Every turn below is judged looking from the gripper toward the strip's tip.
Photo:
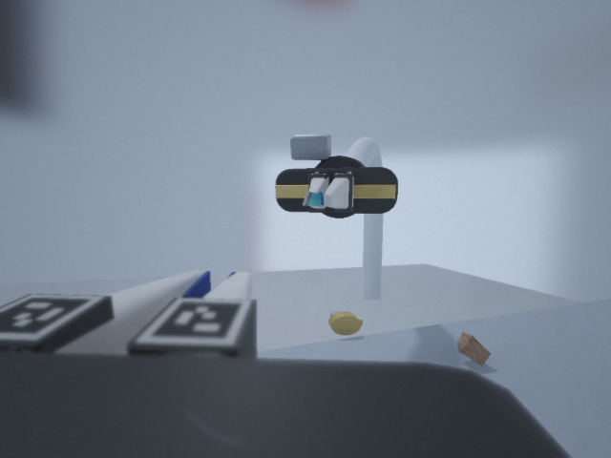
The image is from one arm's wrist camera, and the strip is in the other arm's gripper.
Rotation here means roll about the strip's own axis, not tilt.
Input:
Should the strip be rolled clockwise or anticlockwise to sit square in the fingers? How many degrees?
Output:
clockwise, 18.5°
